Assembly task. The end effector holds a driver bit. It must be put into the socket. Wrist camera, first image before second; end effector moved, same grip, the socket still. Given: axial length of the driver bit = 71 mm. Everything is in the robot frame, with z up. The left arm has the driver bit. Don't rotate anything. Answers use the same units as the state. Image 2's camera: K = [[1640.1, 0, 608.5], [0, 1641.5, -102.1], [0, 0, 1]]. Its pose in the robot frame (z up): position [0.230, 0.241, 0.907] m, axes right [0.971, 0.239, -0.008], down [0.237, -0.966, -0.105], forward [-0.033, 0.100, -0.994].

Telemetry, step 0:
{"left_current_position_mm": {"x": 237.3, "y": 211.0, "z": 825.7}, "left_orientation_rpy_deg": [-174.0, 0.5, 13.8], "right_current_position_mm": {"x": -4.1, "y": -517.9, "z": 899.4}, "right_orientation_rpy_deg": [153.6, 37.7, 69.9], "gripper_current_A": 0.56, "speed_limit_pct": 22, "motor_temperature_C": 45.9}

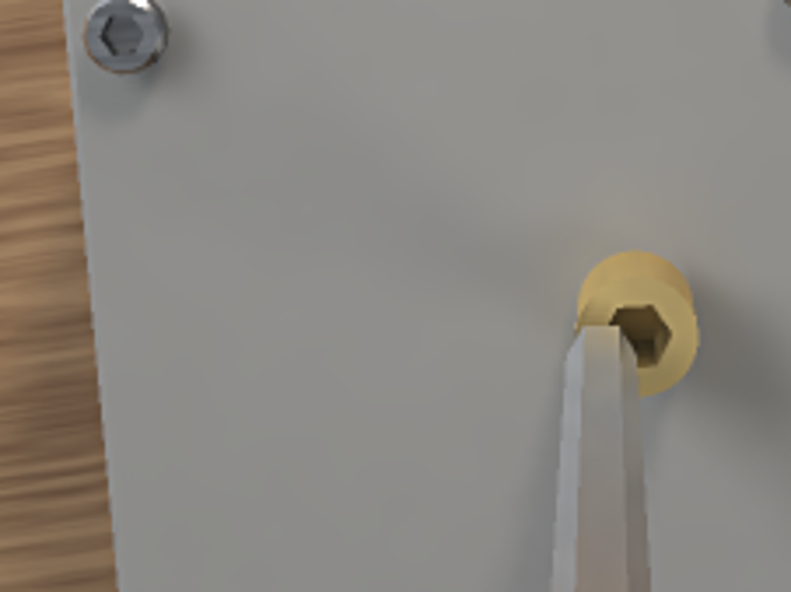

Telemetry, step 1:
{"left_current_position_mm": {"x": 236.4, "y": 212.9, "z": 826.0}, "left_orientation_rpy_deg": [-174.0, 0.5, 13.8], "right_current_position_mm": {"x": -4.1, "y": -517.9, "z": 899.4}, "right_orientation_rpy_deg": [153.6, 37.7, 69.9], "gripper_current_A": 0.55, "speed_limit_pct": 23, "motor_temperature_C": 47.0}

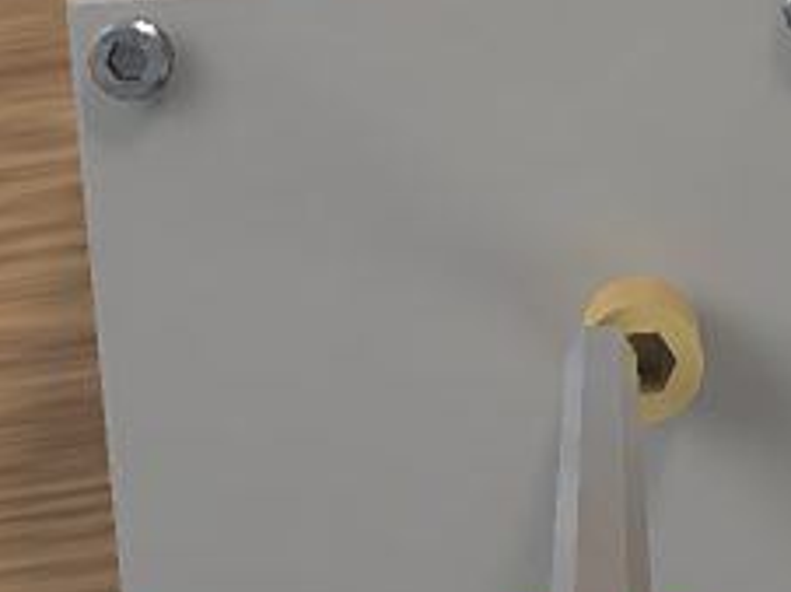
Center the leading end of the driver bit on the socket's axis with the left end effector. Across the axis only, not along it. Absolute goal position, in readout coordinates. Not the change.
{"x": 239.8, "y": 212.4, "z": 825.7}

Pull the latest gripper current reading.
0.55 A
